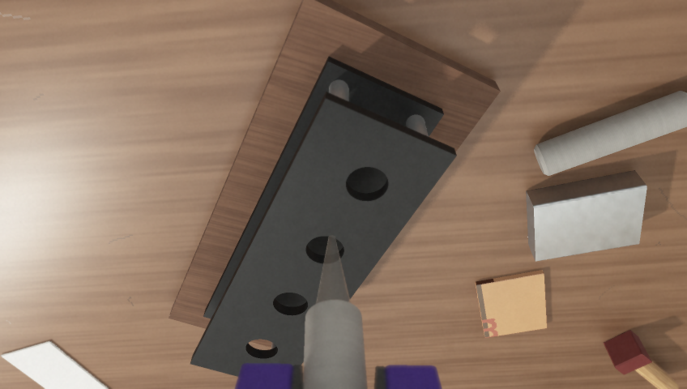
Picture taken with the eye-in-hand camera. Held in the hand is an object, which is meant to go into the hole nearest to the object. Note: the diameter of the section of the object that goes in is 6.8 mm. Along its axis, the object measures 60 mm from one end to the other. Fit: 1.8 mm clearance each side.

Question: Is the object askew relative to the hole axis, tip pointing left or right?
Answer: Left
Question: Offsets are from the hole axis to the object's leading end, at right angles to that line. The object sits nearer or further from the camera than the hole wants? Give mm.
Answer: Nearer, 2.7 mm.
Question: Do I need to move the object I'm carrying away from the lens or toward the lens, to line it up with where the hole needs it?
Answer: I need to move it away from the lens.
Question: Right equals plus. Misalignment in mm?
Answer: -7.9 mm
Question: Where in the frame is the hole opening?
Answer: (367, 184)
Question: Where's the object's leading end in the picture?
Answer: (331, 237)
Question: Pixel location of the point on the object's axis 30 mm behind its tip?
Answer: (334, 366)
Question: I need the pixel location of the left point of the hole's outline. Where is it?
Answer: (345, 184)
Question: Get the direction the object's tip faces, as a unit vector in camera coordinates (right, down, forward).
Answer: [-0.03, -0.61, 0.79]
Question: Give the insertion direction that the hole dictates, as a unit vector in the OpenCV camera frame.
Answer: [0.01, -0.61, 0.79]
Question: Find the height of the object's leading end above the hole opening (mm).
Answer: 21.7 mm
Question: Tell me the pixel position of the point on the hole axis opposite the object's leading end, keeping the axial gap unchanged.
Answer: (370, 246)
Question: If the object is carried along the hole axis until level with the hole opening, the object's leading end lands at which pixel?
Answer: (334, 175)
